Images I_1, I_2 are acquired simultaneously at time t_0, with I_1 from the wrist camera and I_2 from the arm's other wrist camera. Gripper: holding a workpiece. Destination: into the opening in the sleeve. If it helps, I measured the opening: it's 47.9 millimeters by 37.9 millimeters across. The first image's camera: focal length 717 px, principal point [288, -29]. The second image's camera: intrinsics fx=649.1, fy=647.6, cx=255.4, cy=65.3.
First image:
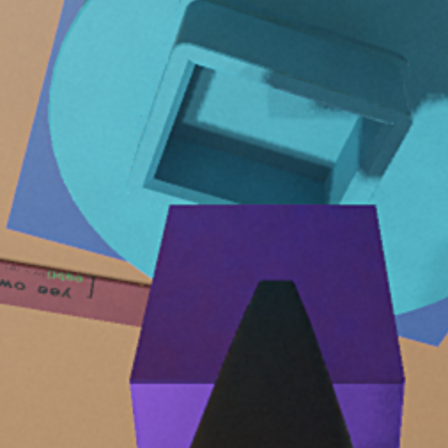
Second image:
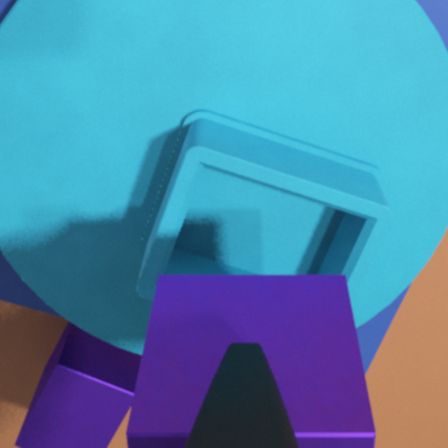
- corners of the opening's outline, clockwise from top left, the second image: [203, 170], [368, 222], [317, 331], [160, 285]
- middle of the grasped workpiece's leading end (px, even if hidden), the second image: [252, 328]
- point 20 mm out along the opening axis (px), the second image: [265, 299]
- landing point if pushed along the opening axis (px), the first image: [279, 160]
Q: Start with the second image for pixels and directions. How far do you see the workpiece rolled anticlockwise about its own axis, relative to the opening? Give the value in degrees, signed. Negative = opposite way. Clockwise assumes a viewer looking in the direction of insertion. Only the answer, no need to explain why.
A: 20
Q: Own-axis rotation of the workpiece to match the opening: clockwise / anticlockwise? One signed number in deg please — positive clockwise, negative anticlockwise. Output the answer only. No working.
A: 20
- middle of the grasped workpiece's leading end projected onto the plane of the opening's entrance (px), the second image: [250, 251]
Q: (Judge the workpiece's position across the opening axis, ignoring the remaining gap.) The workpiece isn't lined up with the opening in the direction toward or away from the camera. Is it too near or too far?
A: Too near
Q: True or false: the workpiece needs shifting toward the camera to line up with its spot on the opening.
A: False
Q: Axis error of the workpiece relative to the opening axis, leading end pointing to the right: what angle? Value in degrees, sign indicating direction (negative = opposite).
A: 2
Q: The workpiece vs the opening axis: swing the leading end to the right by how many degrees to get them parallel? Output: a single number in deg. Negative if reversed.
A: -2
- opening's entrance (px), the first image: [264, 156]
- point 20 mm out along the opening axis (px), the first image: [259, 217]
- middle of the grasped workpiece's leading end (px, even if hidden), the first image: [273, 263]
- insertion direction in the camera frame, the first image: [0.03, -0.45, 0.89]
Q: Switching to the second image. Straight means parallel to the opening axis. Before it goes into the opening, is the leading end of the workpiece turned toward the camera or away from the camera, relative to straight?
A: toward
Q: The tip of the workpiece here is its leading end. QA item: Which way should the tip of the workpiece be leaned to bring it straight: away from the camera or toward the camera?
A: The tip should be leaned 5° away from the camera.
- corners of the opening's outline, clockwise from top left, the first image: [194, 68], [383, 128], [326, 234], [151, 184]
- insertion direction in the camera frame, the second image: [-0.03, -0.29, 0.96]
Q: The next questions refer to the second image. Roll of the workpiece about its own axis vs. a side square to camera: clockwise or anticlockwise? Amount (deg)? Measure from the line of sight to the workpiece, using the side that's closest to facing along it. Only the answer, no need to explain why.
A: 0 deg
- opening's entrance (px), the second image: [263, 254]
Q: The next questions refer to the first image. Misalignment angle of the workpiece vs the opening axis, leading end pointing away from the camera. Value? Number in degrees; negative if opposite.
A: 5
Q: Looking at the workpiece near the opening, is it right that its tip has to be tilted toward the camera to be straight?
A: Yes
